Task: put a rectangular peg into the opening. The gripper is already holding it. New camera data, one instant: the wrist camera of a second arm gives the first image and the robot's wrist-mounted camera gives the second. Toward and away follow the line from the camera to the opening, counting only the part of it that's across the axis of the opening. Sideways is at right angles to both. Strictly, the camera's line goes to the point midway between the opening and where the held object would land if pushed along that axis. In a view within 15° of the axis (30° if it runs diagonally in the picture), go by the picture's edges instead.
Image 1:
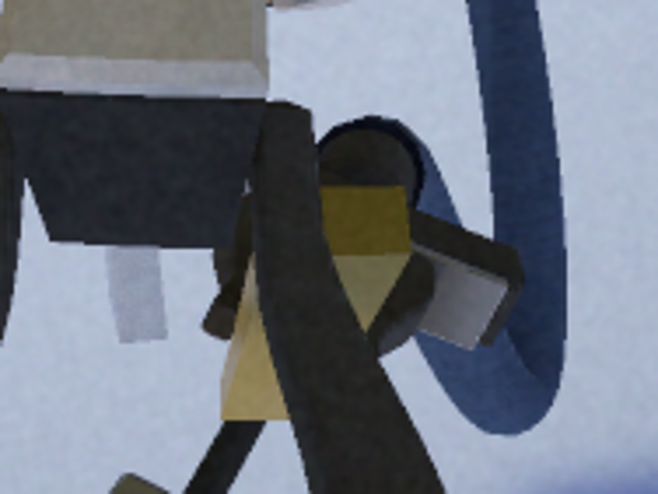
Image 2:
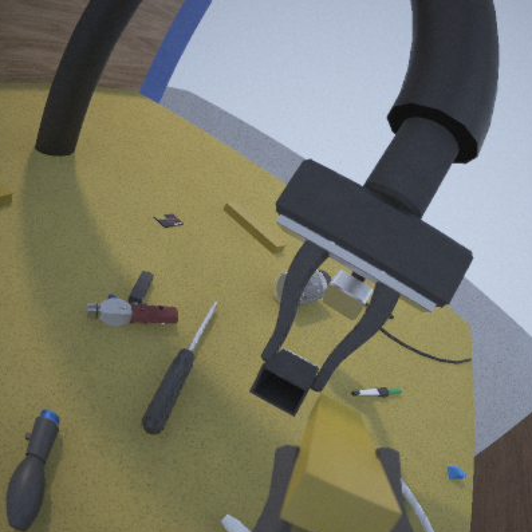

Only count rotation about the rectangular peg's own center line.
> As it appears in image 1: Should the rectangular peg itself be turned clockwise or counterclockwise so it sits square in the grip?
clockwise
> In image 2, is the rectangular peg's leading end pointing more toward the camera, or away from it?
away
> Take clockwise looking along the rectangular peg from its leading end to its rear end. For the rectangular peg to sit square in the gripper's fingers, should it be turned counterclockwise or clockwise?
clockwise
